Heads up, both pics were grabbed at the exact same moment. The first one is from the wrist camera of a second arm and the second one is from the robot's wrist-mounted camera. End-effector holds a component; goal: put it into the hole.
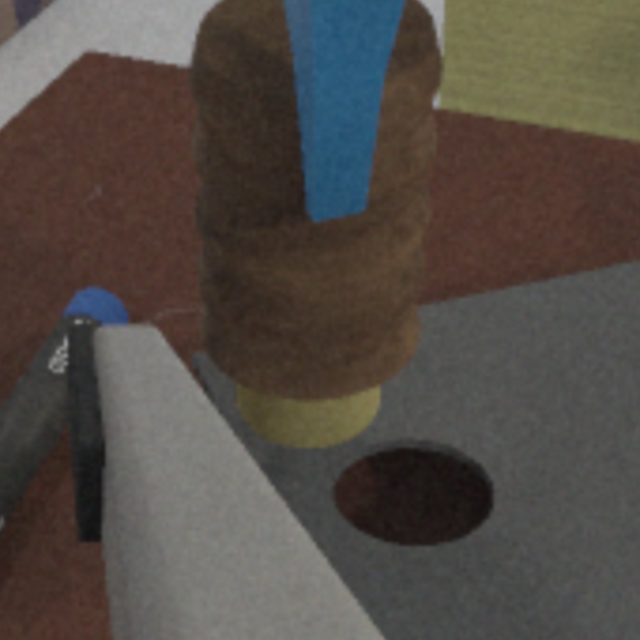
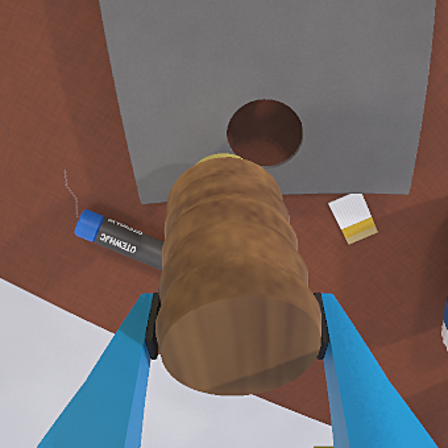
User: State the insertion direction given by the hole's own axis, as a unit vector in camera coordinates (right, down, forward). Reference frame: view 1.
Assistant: [0.12, 0.77, 0.62]
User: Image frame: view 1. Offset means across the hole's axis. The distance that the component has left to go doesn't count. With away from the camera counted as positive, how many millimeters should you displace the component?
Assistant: -10 mm
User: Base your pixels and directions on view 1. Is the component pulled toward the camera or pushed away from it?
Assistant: pushed
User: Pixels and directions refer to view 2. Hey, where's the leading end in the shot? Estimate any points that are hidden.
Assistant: (222, 183)
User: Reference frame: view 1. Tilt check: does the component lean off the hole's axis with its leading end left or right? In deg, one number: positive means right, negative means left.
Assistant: -1
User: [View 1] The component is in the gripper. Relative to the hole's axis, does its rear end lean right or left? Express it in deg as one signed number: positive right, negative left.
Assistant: 1
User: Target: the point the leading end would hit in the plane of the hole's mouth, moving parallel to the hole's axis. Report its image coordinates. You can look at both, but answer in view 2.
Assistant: (223, 170)
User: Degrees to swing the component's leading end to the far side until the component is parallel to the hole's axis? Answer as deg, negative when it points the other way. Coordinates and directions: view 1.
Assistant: -5
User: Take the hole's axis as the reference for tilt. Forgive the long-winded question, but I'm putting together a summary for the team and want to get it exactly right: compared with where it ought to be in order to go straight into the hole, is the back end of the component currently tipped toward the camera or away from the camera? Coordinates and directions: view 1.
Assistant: Toward
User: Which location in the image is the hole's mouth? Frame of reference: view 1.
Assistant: (412, 490)
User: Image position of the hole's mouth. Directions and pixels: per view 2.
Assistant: (265, 135)
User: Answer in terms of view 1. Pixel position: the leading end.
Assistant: (307, 400)
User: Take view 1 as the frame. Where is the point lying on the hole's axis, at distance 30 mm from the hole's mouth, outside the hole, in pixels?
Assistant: (420, 352)
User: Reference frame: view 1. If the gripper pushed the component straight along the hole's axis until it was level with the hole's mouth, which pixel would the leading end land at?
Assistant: (307, 448)
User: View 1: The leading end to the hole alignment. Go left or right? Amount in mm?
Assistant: Right, 18 mm
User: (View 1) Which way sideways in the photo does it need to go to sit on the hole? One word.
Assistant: right
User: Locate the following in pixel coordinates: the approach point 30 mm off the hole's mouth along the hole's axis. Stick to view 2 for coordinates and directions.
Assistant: (271, 170)
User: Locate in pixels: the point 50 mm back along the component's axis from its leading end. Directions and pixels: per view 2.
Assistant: (233, 278)
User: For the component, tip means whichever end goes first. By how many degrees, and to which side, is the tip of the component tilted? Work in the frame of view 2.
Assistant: 5° to the left
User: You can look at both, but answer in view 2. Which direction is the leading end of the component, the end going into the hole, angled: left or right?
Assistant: left
